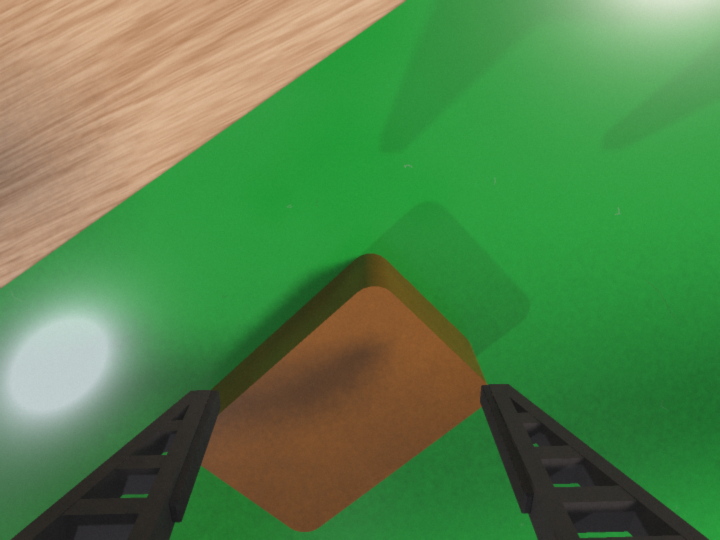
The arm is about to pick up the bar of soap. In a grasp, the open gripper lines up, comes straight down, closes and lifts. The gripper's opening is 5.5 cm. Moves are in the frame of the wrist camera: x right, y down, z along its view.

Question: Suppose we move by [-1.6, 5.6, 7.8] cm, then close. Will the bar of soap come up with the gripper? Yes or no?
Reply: No

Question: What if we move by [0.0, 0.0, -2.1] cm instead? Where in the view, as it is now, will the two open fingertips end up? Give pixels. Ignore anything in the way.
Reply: [187, 428] and [507, 421]

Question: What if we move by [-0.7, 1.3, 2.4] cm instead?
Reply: [218, 428] and [433, 423]

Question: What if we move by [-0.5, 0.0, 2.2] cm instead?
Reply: [224, 376] and [441, 372]

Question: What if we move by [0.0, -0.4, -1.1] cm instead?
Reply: [204, 388] and [493, 383]

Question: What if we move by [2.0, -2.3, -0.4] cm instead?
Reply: [310, 289] and [580, 285]
